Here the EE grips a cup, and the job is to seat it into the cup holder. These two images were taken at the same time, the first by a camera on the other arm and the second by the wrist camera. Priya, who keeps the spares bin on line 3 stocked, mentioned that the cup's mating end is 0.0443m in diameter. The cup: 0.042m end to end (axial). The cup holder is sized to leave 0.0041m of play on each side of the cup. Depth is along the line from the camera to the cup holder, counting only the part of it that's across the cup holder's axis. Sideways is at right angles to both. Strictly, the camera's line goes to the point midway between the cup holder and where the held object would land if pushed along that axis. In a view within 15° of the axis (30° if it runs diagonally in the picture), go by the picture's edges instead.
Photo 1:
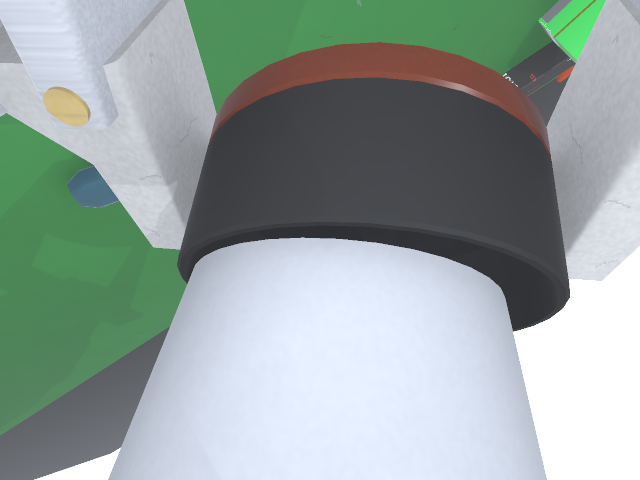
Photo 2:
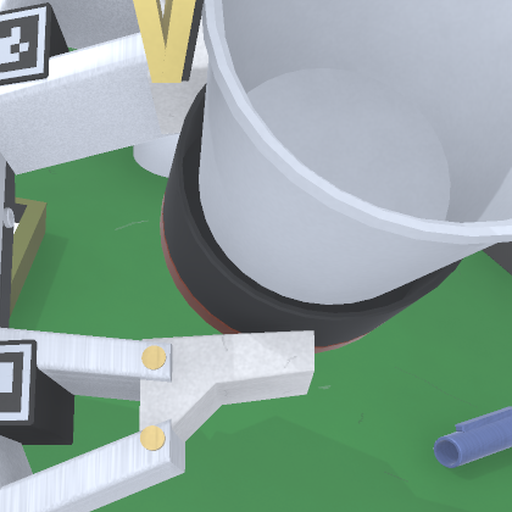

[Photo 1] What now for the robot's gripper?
It's lined up and straight, so push it straight in.
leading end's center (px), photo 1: (343, 300)
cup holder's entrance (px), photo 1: (361, 303)
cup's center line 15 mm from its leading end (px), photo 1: (334, 407)
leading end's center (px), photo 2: (325, 182)
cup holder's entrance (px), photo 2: (331, 168)
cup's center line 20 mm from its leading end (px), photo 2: (375, 111)
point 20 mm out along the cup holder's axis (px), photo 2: (383, 95)
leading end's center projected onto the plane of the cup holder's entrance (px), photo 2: (325, 183)
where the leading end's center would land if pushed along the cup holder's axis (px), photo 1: (343, 299)

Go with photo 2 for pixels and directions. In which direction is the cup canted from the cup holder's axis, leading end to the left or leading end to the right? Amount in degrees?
0°
